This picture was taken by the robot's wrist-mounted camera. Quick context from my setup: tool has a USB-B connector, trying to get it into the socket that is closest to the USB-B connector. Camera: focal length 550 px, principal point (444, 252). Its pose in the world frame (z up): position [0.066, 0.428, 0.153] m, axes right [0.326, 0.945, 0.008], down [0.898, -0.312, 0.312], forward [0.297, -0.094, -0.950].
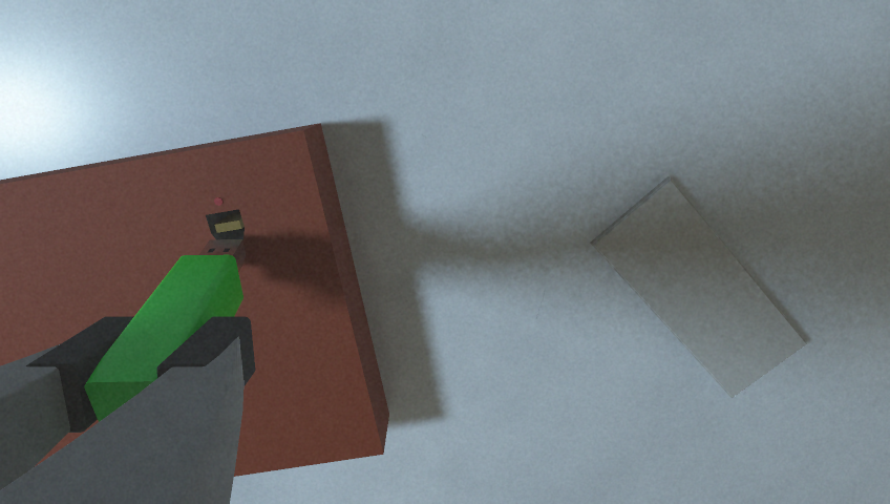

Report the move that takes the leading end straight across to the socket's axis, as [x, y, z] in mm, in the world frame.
[-5.6, 1.0, 0.0]
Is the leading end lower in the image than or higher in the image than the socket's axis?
Lower
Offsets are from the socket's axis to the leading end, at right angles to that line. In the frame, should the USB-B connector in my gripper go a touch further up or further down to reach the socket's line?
up
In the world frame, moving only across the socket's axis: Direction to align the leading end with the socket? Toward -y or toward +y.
+y
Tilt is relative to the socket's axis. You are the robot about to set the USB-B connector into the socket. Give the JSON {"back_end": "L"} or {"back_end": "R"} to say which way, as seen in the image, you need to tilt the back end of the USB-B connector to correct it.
{"back_end": "L"}
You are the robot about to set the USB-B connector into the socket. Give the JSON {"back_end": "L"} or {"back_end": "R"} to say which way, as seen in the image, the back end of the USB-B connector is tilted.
{"back_end": "R"}
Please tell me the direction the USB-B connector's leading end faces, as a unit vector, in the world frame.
[-0.19, 0.04, -0.98]
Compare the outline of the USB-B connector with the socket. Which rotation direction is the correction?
Counterclockwise
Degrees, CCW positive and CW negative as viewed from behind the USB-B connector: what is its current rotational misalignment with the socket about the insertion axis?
-10°
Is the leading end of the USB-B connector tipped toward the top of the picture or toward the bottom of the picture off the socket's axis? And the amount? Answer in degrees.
Up, 11°
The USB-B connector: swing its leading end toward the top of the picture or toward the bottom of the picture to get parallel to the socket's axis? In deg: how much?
Down, 11°
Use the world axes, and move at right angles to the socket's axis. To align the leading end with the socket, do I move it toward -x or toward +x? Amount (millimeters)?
-x, 5.6 mm
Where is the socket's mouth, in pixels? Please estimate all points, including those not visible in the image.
(226, 227)
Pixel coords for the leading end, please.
(229, 252)
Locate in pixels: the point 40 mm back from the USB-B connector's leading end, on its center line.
(162, 357)
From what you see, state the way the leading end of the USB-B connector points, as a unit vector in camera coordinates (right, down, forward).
[-0.03, -0.49, 0.87]
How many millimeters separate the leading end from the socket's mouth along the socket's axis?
2.6 mm
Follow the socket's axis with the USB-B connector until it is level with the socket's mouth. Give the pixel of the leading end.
(233, 248)
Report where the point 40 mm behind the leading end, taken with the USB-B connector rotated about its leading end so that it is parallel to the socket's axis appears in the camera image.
(148, 321)
